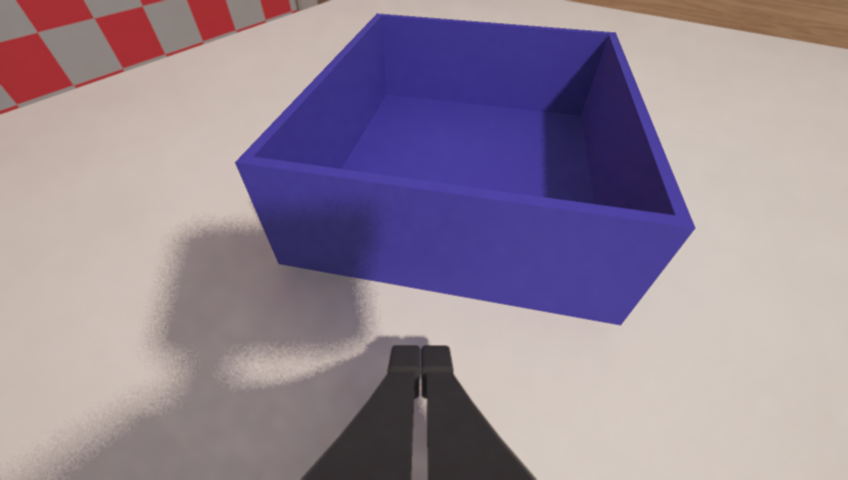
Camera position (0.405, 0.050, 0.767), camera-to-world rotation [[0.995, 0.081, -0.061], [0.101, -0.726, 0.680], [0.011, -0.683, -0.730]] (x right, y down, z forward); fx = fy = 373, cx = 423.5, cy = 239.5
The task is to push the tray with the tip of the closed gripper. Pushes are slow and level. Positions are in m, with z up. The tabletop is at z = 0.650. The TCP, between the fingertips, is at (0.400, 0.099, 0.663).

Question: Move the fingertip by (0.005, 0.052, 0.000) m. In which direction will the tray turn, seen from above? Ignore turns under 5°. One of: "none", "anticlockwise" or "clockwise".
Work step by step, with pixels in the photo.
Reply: The push goes from (420, 358) to (448, 234).
In the photo, it goes mostly up.
The center of mass is at (468, 146). Projected to the push's height, it's at (467, 154).
The push's line passes through the center of mass.
Pushing up, through the center of mass, slides it with almost no turn.
Answer: none

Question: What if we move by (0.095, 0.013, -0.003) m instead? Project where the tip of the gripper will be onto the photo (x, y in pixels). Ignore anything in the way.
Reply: (727, 352)

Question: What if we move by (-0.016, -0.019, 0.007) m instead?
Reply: (349, 409)

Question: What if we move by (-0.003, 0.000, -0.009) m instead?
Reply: (412, 371)
